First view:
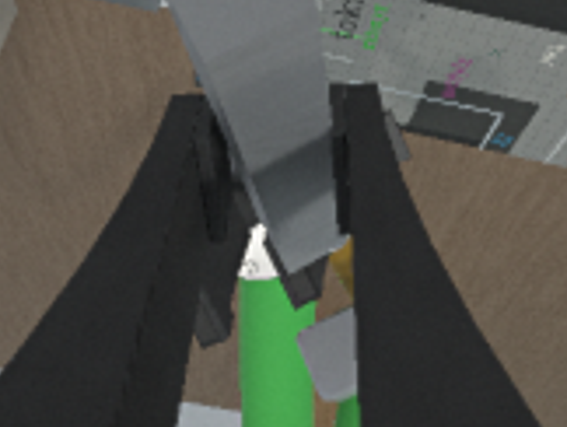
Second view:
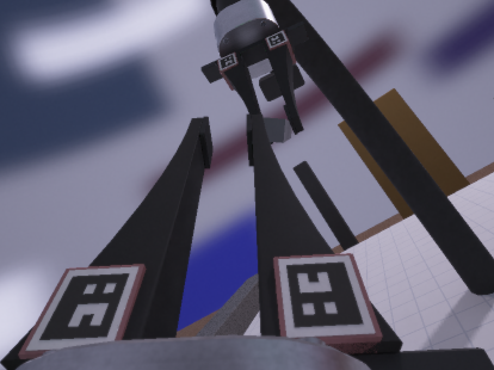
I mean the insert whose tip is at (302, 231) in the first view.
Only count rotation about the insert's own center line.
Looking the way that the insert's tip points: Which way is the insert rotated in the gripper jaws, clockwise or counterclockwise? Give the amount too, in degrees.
Counterclockwise, 26 deg

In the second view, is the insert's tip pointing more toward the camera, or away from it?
Toward
